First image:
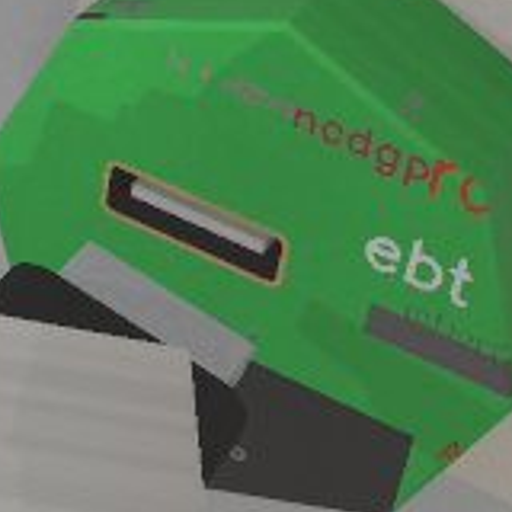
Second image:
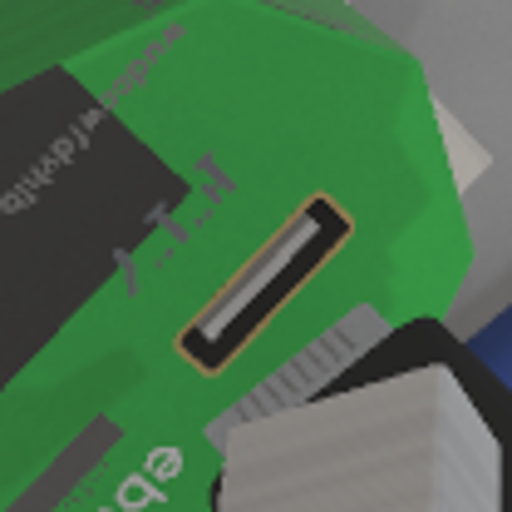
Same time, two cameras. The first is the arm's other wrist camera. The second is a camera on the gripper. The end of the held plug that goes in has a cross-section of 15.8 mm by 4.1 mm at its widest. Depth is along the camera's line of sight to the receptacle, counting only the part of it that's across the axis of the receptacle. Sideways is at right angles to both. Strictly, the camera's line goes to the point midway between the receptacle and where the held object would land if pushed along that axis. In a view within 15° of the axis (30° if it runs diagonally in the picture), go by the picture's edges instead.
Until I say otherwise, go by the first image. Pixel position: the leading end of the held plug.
[165, 307]
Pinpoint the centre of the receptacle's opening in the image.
[192, 223]
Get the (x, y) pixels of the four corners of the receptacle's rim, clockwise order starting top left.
[112, 163], [284, 240], [274, 283], [105, 206]
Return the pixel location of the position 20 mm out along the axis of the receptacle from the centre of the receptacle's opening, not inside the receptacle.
[73, 353]
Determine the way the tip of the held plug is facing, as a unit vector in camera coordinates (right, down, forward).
[0.51, -0.45, 0.73]
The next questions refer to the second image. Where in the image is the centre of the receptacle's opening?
[264, 284]
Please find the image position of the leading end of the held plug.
[294, 380]
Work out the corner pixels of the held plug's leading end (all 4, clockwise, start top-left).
[200, 428], [363, 298], [387, 333], [226, 461]
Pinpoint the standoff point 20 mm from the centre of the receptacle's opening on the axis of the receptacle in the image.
[376, 407]
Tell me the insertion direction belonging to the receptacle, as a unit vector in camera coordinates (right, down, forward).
[-0.48, -0.39, 0.79]
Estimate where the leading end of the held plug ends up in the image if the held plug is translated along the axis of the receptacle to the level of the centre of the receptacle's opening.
[237, 314]
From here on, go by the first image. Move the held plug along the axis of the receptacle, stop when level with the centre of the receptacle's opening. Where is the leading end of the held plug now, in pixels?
[226, 238]
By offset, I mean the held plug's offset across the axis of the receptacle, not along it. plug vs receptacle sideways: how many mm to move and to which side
2.9 mm, left
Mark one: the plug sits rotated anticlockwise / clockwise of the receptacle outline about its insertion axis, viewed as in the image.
clockwise
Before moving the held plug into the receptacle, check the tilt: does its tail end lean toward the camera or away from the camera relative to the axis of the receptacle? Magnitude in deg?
0°
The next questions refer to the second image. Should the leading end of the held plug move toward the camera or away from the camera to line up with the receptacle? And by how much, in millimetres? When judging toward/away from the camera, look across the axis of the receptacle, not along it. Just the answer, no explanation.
toward, 0.4 mm
